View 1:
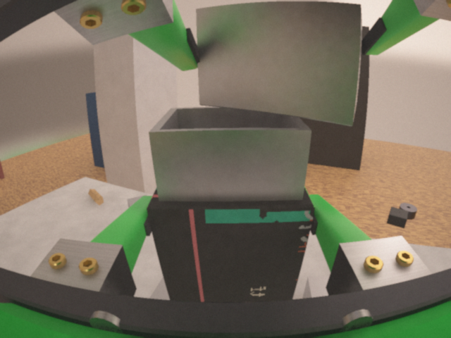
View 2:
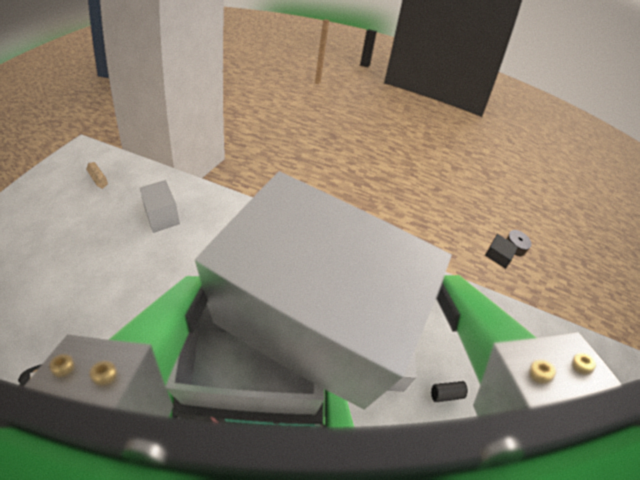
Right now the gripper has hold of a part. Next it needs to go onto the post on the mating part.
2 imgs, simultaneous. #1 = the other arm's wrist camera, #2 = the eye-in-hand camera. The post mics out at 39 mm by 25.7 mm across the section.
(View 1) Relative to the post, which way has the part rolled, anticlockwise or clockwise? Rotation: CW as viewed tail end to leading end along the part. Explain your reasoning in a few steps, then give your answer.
Across its leading end, its midline runs from (224, 97) to (354, 114)
Matched to the post, that would run from (215, 103) to (348, 106)
So it's rolled about 29° clockwise
=> clockwise

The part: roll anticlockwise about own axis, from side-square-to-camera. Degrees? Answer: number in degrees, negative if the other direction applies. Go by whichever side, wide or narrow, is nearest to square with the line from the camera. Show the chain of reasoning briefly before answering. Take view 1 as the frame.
Across its leading end, its midline runs from (224, 97) to (354, 114)
Square to the camera, that would run from (217, 100) to (352, 109)
So it's rolled about 16° clockwise
=> -16

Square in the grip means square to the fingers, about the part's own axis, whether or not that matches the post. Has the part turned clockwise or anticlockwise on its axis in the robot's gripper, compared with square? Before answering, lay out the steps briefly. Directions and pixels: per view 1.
Across its leading end, its midline runs from (224, 97) to (354, 114)
Square in the fingers, that would run from (215, 103) to (348, 106)
So it's rolled about 29° clockwise
=> clockwise

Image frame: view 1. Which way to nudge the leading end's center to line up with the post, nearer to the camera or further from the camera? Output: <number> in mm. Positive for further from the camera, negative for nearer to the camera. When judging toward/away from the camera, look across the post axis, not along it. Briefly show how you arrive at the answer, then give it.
View 1: leading end at (285, 103), post at (229, 116)
View 2: leading end at (315, 320), post at (246, 347)
Let g be the gap along the axis, d the offset away from view 1's camera, and s the offset to the right in view 1
s ≈ 16.1 mm
In view 1 it looks 4.0 mm out along the axis: 0.97 g + 0.25 d - 0.03 s = 4.0
In view 2 it looks 4.0 mm out along the axis: 0.36 g + 0.88 d - 0.32 s = 4.0
Solving: g = 2.2 mm, d = 9.5 mm
=> -9.5

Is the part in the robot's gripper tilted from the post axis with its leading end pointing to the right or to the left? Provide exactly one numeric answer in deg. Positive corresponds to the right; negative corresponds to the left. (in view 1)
0

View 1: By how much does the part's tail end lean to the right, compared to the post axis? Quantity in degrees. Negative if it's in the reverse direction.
0
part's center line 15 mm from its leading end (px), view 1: (286, 55)
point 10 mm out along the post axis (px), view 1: (229, 80)
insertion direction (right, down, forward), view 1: [0.02, 0.90, 0.44]
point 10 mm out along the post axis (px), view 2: (244, 332)
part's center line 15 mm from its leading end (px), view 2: (322, 292)
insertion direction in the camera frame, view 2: [-0.12, 0.61, 0.79]
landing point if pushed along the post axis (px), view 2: (314, 324)
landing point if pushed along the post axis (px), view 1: (284, 110)
